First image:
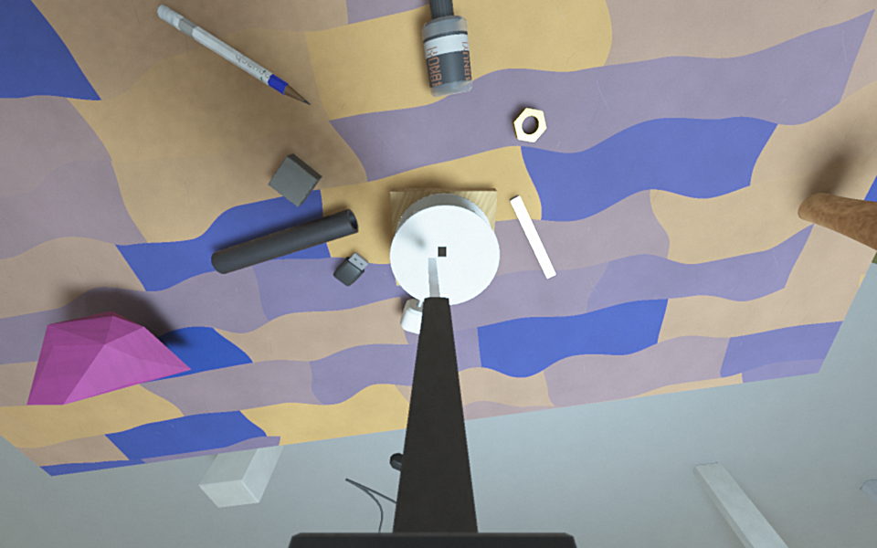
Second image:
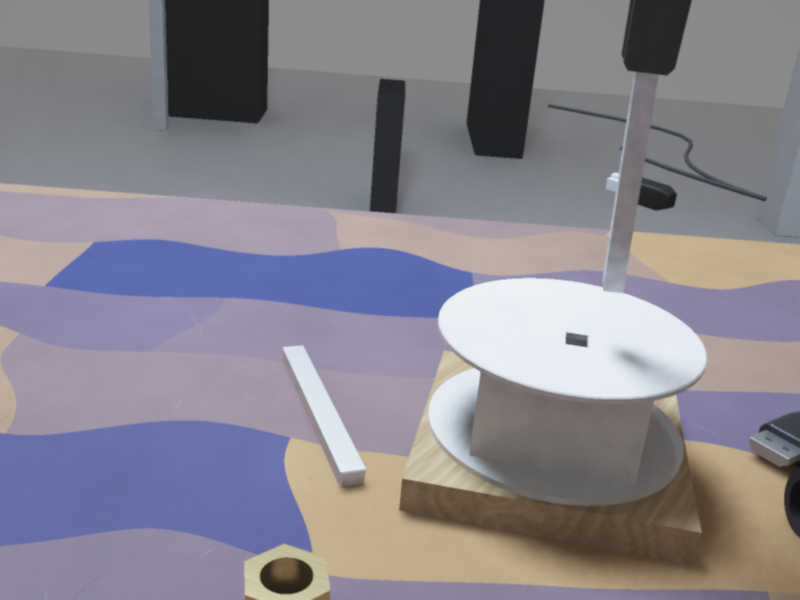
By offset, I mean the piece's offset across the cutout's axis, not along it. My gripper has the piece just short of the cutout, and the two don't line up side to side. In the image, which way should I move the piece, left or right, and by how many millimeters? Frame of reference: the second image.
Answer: Left, 7.0 mm

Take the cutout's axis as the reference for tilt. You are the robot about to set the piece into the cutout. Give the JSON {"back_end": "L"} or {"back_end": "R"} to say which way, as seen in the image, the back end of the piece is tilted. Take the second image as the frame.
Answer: {"back_end": "L"}

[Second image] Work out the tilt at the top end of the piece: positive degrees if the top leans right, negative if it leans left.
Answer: -1.8°

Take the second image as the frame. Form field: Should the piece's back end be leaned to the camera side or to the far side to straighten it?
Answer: The back end should be leaned 2.6° to the far side.

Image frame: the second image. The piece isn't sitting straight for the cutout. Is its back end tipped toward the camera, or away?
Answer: Toward

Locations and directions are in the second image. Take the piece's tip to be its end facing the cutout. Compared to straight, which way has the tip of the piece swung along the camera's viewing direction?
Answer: Away from the camera
